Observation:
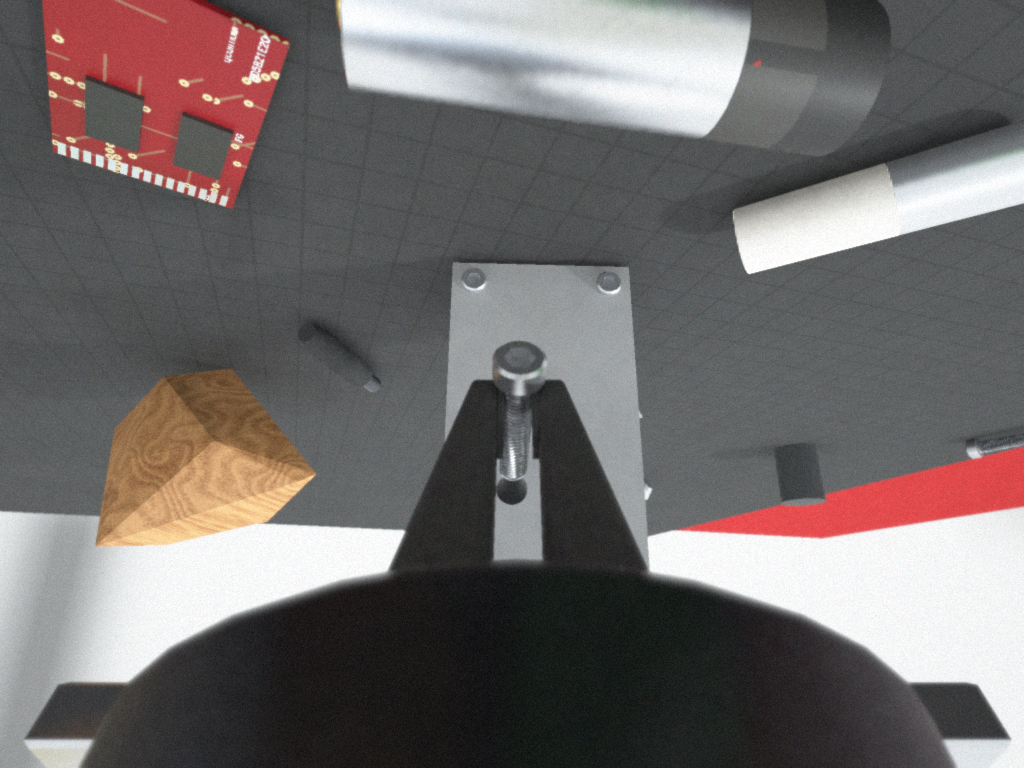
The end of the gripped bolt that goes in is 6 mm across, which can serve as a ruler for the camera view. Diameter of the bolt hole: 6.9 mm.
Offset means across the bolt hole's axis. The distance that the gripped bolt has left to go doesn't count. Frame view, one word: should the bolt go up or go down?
down
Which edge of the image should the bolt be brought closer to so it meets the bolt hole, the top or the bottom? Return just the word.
bottom
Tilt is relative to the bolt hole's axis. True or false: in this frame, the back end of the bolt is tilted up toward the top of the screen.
True
